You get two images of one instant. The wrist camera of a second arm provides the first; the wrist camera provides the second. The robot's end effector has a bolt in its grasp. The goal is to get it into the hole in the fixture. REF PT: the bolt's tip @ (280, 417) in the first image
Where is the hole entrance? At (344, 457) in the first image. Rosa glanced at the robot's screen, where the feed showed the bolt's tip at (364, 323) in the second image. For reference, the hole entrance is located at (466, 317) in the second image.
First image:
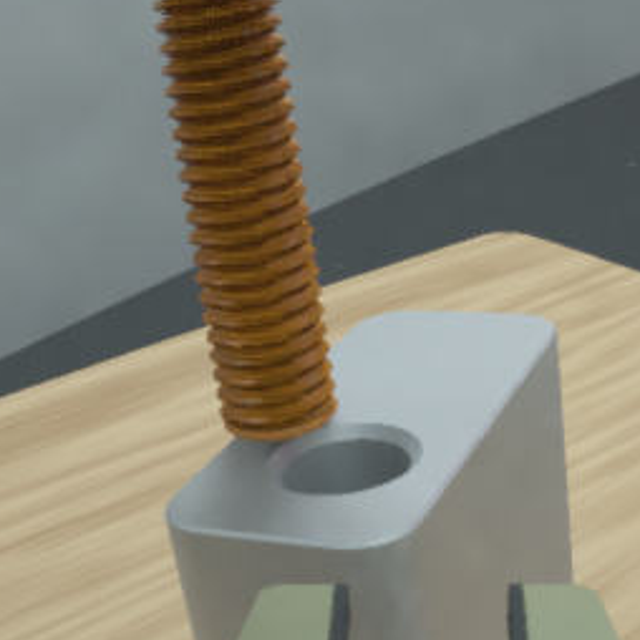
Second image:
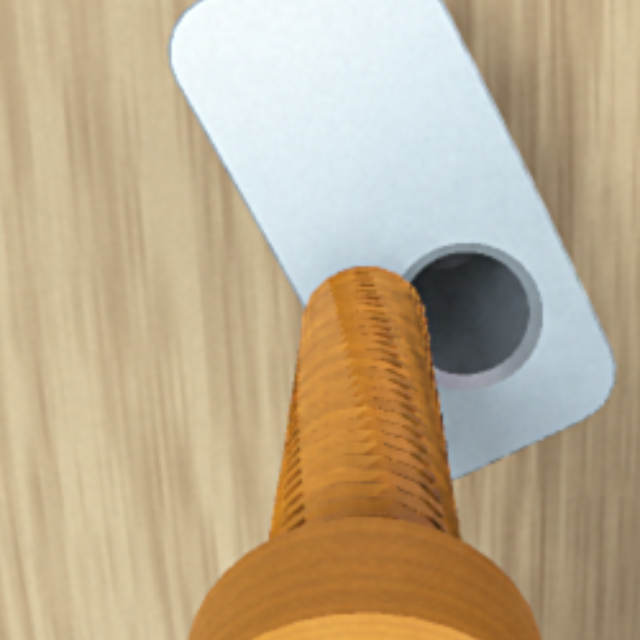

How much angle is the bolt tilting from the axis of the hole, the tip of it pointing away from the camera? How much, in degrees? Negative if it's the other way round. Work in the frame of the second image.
0
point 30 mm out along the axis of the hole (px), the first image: (317, 278)
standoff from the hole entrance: 2.6 mm
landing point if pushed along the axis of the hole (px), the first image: (283, 431)
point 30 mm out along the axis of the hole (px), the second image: (482, 381)
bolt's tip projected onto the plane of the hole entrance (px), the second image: (364, 318)
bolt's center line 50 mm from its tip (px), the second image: (364, 446)

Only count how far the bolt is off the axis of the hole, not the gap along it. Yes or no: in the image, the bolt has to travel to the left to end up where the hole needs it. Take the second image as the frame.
No

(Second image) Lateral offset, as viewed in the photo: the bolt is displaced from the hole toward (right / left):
Left
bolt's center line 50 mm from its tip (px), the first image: (233, 123)

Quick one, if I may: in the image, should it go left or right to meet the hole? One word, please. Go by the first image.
right

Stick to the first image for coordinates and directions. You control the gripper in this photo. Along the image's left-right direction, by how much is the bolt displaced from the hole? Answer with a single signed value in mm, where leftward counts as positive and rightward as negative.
+9.1 mm

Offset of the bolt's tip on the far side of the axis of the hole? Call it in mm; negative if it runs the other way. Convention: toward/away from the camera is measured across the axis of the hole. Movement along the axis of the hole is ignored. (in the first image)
13.6

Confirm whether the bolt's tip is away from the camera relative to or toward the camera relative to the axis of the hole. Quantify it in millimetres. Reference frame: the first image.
away, 13.6 mm
